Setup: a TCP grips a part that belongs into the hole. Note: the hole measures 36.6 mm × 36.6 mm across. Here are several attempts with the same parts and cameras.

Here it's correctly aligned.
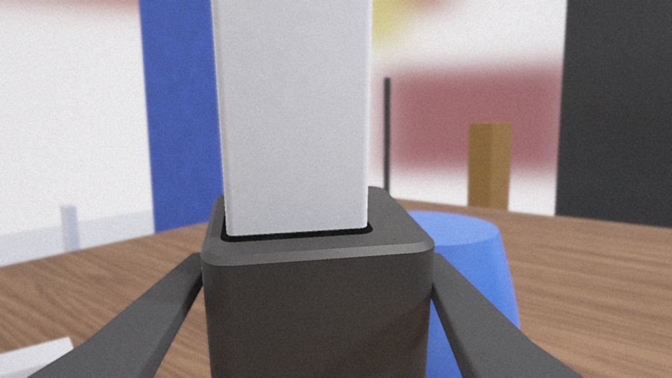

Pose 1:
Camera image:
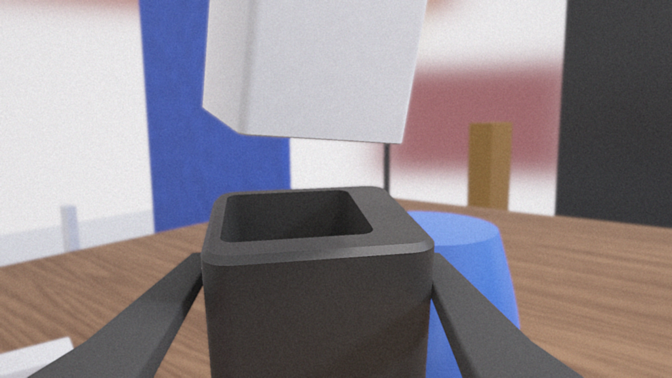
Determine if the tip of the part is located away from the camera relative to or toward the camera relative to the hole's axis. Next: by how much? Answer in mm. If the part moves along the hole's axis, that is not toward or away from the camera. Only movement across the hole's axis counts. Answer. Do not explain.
toward, 20 mm
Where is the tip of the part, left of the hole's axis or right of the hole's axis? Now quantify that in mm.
right, 1 mm
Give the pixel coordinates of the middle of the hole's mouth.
[293, 212]
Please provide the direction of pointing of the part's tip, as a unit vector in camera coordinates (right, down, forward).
[-0.14, 0.96, 0.25]

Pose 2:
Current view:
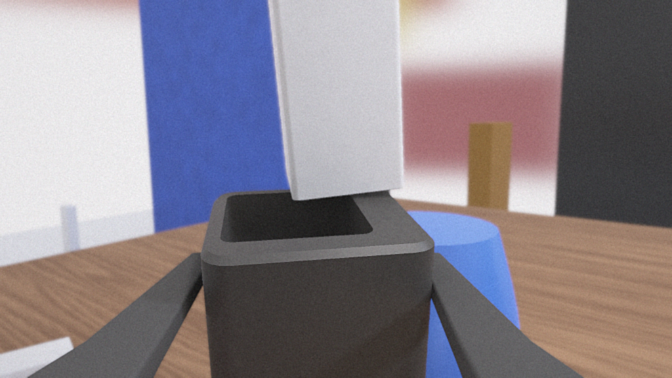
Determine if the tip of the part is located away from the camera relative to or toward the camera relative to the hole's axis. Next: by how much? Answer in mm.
away, 27 mm
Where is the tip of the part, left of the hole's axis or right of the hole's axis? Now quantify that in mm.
right, 14 mm
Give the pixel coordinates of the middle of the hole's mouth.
[293, 212]
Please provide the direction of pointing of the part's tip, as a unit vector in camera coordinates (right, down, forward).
[0.07, 0.95, 0.29]

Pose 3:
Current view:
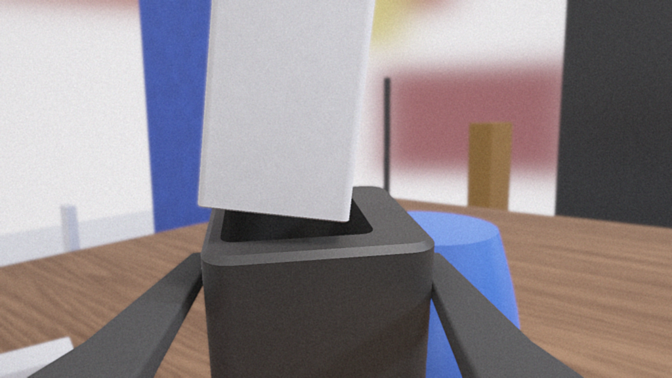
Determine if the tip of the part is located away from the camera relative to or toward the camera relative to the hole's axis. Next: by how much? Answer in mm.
toward, 6 mm
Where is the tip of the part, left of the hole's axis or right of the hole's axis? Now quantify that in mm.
left, 3 mm
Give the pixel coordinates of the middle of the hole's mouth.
[293, 212]
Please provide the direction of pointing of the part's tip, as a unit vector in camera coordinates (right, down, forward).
[-0.11, 0.98, 0.15]

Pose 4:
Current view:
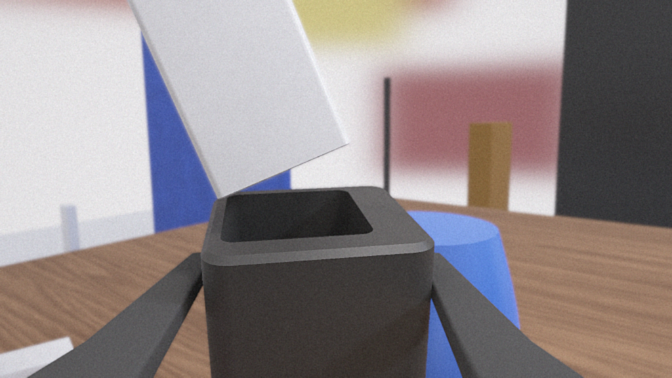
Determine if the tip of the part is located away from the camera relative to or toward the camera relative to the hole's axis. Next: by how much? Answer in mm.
away, 1 mm
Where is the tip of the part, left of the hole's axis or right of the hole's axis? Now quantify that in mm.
left, 2 mm
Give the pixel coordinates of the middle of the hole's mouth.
[293, 212]
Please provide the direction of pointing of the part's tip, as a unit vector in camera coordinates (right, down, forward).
[0.39, 0.91, 0.12]

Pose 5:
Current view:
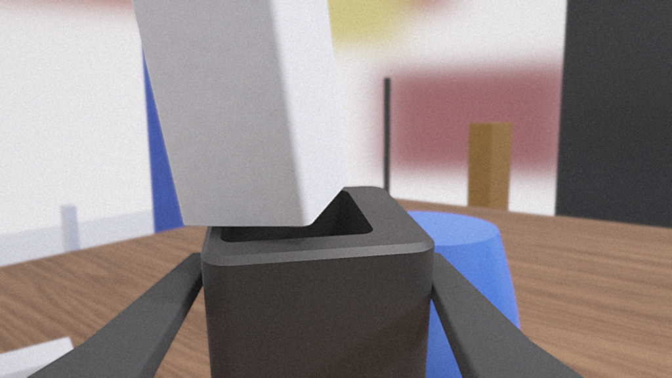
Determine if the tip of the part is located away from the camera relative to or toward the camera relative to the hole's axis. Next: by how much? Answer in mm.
toward, 2 mm
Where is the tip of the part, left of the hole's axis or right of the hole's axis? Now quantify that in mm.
left, 5 mm
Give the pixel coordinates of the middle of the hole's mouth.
[293, 212]
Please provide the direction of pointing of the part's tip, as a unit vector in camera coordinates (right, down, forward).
[0.12, 0.95, 0.29]

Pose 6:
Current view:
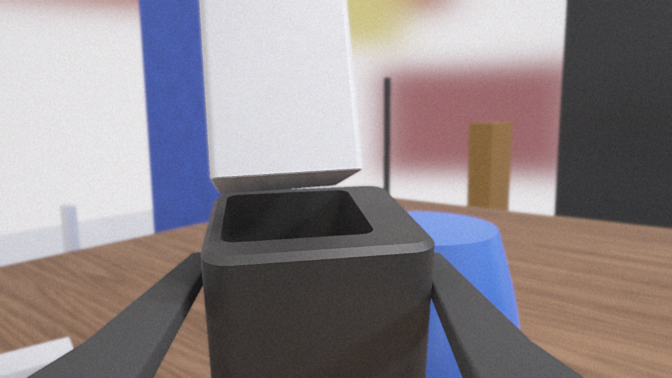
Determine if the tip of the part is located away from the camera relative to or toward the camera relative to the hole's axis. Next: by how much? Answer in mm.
toward, 6 mm
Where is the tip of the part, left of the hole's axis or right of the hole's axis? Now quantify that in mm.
left, 2 mm
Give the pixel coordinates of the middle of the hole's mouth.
[293, 212]
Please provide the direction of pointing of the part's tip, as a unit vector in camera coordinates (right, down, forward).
[0.09, 0.99, -0.10]

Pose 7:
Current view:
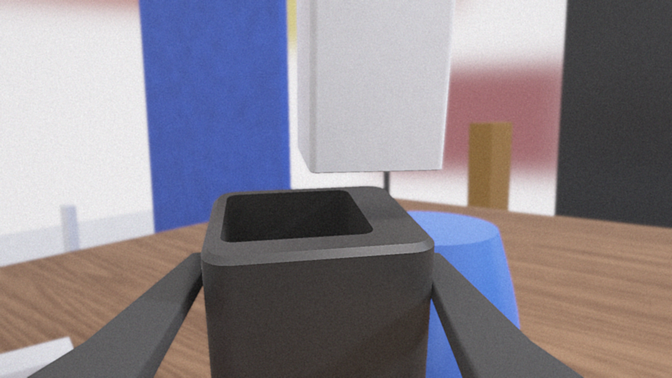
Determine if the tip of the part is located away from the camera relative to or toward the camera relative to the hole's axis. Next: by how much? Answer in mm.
away, 7 mm
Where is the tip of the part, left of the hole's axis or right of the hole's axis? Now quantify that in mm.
right, 19 mm
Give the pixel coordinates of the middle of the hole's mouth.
[293, 212]
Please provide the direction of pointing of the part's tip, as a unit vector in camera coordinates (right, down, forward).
[-0.02, 0.96, 0.27]
